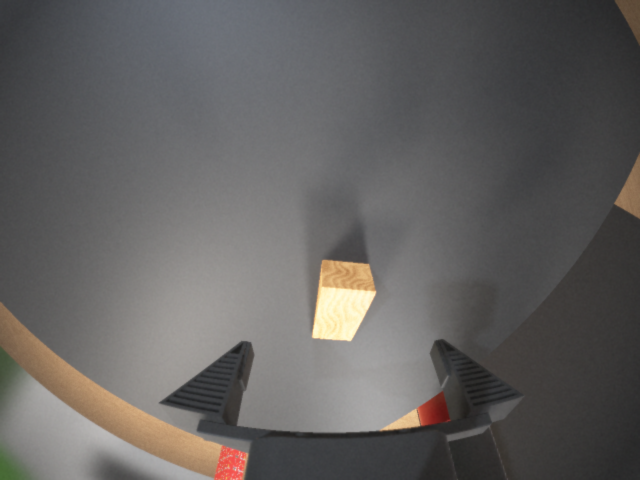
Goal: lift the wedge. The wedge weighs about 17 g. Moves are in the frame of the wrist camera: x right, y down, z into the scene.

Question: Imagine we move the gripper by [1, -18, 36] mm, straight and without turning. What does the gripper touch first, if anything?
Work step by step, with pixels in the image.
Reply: Path of the gripper's tip: [344, 351] to [341, 298]
Height above the table: 53 mm to 13 mm
Nothing is in the way.
Answer: Nothing
